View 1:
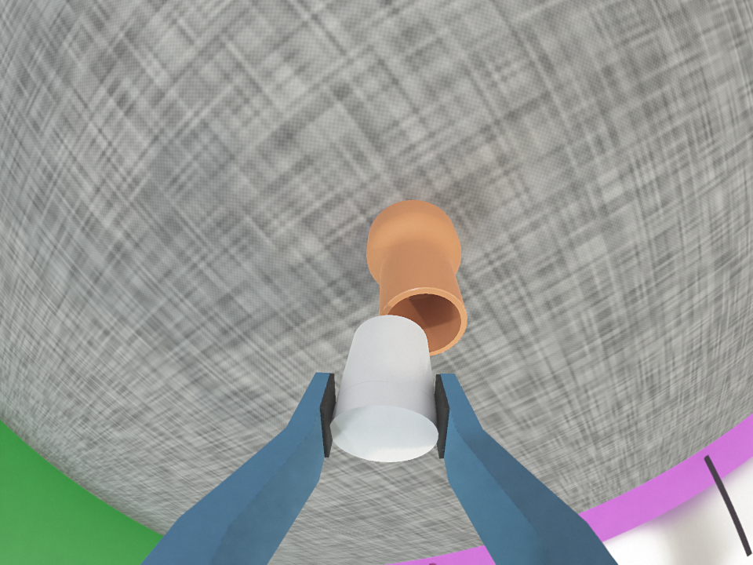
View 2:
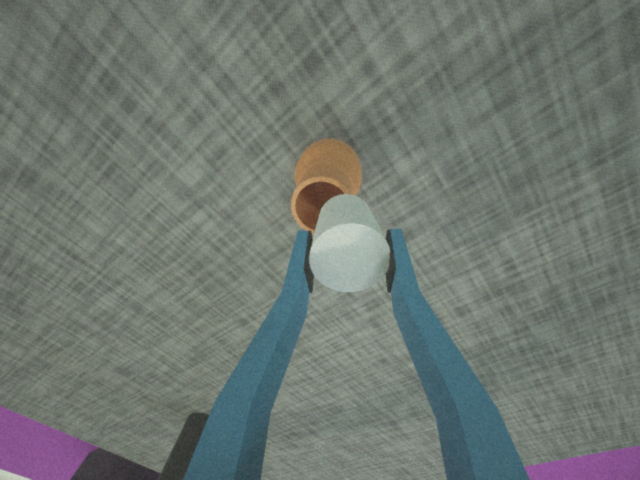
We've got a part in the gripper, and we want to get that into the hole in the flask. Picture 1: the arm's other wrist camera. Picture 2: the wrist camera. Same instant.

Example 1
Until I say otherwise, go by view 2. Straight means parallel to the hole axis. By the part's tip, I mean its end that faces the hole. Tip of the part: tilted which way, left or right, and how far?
3° to the left
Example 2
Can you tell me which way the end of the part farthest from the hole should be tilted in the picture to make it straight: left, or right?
Left
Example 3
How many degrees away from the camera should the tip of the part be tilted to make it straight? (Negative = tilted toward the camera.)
-2°
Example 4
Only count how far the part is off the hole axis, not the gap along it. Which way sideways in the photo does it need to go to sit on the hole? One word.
left
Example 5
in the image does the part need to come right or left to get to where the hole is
left
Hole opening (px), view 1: [423, 325]
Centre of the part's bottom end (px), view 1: [390, 343]
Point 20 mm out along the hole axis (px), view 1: [427, 362]
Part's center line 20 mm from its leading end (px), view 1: [387, 387]
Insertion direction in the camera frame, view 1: [0.03, -0.53, 0.85]
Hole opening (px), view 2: [321, 208]
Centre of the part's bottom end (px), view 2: [345, 219]
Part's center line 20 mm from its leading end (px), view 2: [347, 237]
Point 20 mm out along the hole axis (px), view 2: [318, 224]
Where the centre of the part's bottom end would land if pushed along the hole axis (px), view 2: [345, 209]
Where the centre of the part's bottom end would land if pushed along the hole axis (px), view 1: [390, 322]
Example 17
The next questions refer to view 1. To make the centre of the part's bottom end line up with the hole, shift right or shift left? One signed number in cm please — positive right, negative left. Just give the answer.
1.26
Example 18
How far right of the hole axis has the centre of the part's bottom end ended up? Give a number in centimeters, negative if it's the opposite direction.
-1.26
